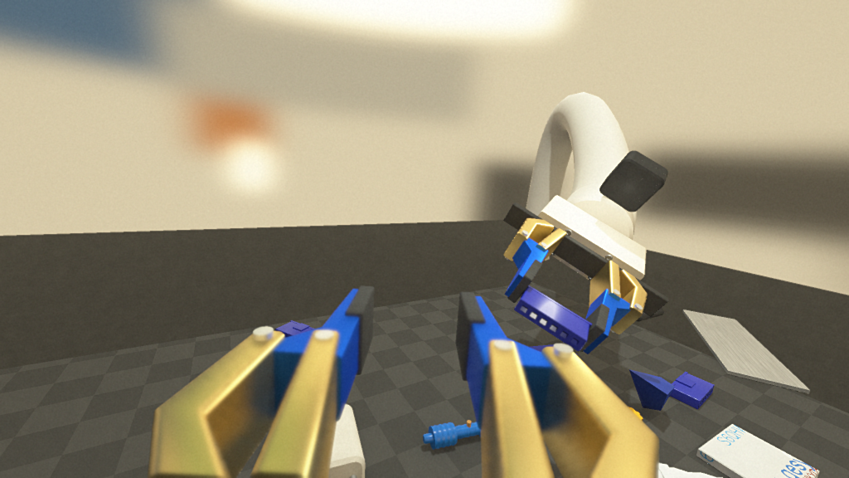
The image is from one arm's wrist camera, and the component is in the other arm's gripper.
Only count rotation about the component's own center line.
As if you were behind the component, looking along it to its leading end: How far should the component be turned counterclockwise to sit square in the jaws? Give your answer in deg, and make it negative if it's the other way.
+4
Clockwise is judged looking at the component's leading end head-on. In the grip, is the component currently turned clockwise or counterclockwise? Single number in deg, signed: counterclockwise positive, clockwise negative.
+4
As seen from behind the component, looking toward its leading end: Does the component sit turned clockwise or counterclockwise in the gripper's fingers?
Clockwise
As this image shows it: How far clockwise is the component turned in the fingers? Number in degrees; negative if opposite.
-4
